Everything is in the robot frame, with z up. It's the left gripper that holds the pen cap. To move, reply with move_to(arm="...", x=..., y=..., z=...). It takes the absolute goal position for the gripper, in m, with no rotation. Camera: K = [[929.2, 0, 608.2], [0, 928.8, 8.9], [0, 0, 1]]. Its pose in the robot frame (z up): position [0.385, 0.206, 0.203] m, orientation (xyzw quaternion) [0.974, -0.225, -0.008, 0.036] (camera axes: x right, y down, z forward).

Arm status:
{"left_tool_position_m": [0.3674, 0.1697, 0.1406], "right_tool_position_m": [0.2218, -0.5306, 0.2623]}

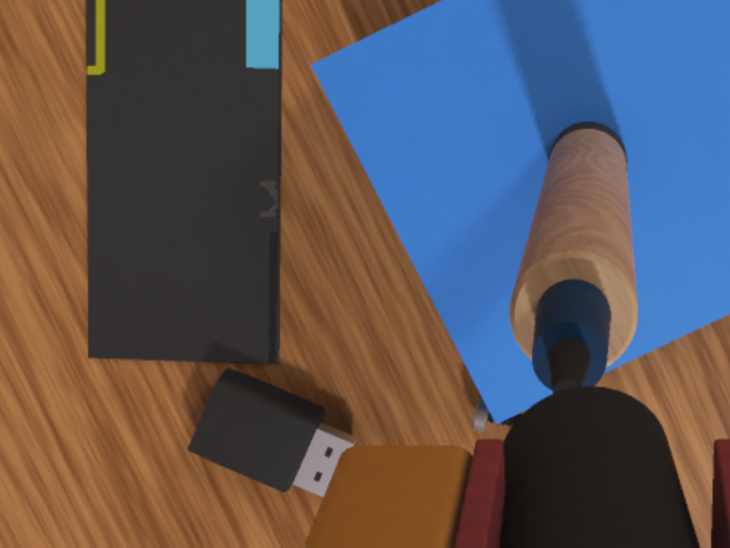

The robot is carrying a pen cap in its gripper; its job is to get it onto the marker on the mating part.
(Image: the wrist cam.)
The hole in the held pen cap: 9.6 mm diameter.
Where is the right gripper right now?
[0.2218, -0.5306, 0.2623]
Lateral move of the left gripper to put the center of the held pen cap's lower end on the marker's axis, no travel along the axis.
move_to(arm="left", x=0.3655, y=0.1702, z=0.1406)
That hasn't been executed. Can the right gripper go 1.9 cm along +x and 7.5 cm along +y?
move_to(arm="right", x=0.2408, y=-0.4556, z=0.2623)
